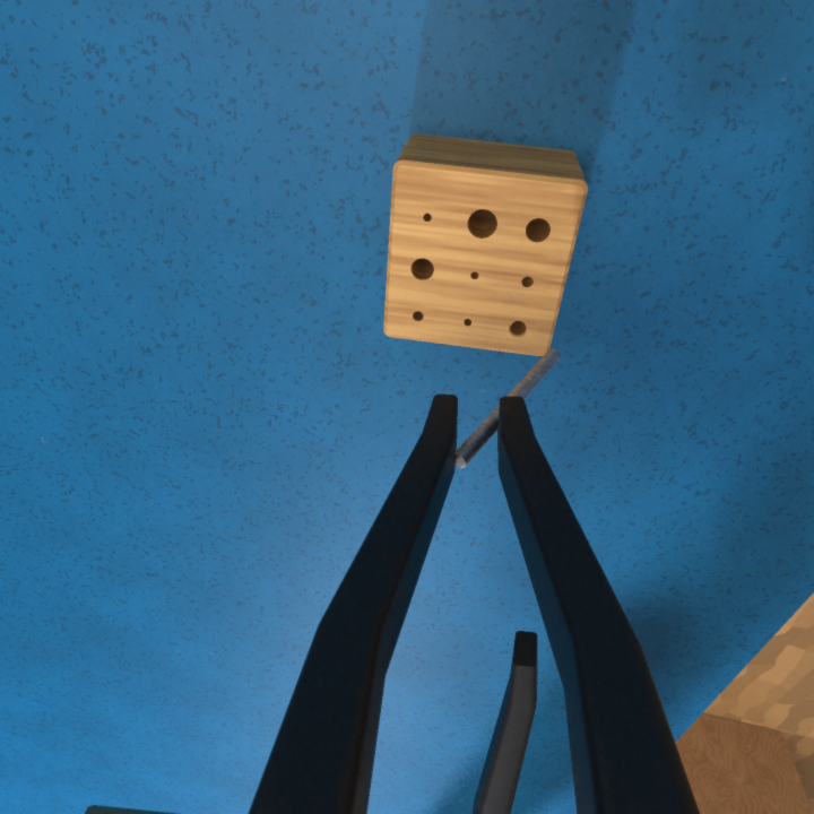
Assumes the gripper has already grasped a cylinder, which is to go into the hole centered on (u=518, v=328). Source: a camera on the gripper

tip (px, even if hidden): [554, 354]
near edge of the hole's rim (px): [517, 321]
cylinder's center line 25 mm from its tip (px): [520, 391]
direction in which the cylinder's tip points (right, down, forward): [0.56, -0.51, 0.65]
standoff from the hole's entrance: 16.9 mm
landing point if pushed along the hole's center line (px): [551, 329]
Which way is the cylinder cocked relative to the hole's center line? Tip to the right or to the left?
right
